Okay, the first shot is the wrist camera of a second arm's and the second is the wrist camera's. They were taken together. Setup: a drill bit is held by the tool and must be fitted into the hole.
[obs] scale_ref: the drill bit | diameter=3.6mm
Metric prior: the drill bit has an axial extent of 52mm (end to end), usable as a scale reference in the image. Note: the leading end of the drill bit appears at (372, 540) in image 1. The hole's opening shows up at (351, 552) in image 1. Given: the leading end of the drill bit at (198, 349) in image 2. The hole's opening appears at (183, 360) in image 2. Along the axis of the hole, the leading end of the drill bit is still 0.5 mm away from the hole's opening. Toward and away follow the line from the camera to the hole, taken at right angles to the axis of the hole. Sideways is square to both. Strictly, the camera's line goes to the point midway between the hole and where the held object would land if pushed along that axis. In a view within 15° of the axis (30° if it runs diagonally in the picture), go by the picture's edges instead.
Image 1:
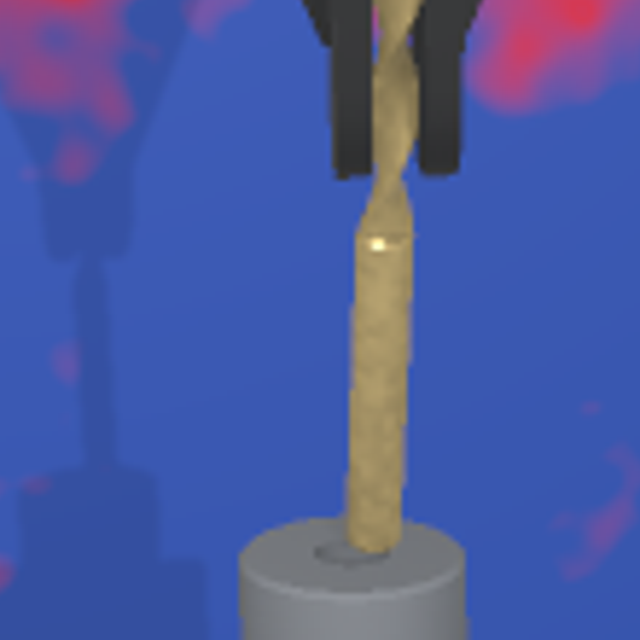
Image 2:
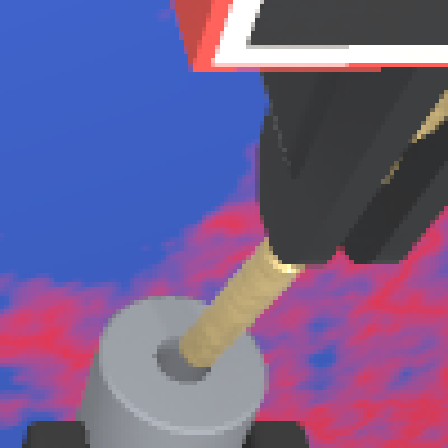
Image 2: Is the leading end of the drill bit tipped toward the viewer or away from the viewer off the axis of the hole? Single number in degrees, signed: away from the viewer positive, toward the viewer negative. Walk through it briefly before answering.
Leading end at (198, 349)
10 mm back along its center line: (233, 310)
If it were straight, that would be at (223, 284)
The difference has a component of 18.6 px toward the viewer
At about 9.05 px/mm, that's 18.6 / 9.05 = 2.1 mm
Its tail end leans asin(2.1 / 10) = 12° that way, so its leading end points away from the viewer
So: 12
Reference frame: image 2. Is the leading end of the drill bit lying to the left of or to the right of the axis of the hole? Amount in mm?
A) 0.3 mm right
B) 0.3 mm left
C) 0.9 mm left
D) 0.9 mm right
D
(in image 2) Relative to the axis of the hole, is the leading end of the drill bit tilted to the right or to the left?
Left
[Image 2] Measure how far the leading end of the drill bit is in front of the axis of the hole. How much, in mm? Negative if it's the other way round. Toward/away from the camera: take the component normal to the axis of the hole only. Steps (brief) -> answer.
Image 2: leading end at (198, 349), hole at (183, 360)
Image 1: leading end at (372, 540), hole at (351, 552)
Let g be the gap along the axis, d the offset away from image 2's camera, and s the offset to the right in image 2
s ≈ 0.9 mm
In image 2 it looks 1.4 mm out along the axis: 0.6 g + 0.8 d = 1.4
In image 1 it looks 0.8 mm out along the axis: 0.94 g + 0.32 d - 0.15 s = 0.8
Solving: g = 0.5 mm, d = 1.3 mm
So: -1.3
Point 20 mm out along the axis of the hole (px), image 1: (345, 258)
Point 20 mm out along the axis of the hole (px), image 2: (235, 222)
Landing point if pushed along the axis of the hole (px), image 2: (197, 353)
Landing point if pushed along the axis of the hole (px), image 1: (372, 548)
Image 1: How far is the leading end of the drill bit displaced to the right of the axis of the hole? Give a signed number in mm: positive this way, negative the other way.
1.4
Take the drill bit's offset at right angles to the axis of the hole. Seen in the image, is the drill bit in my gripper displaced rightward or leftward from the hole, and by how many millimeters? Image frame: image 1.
Rightward, 1.4 mm
